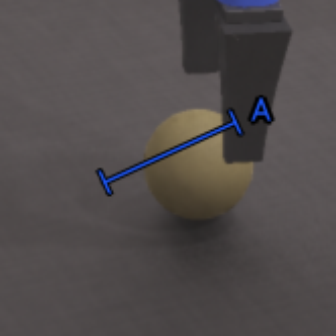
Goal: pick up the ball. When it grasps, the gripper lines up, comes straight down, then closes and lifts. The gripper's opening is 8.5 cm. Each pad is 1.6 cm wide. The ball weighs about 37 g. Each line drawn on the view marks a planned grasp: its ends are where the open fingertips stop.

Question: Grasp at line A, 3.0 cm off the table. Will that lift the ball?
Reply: Yes.
